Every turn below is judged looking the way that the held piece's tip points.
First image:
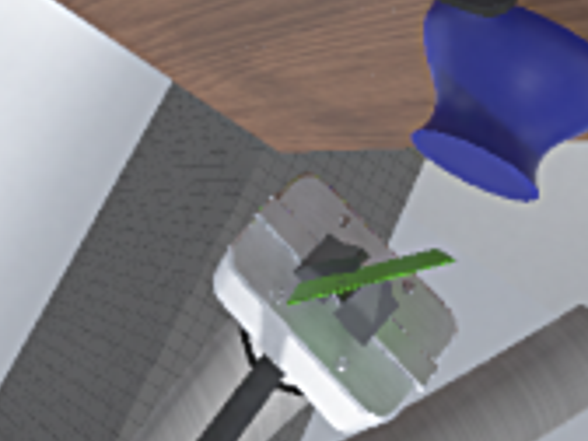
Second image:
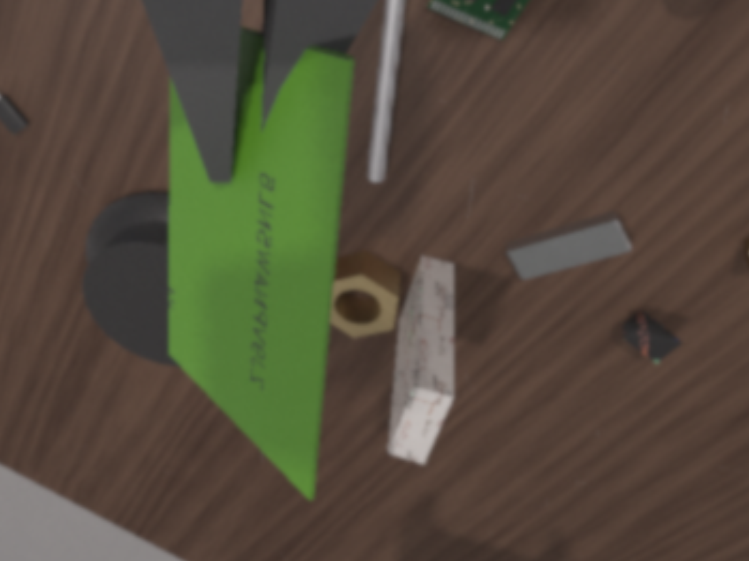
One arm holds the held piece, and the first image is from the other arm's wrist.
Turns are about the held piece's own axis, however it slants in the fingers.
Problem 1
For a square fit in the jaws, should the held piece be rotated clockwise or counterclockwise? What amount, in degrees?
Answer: Clockwise, 31 degrees
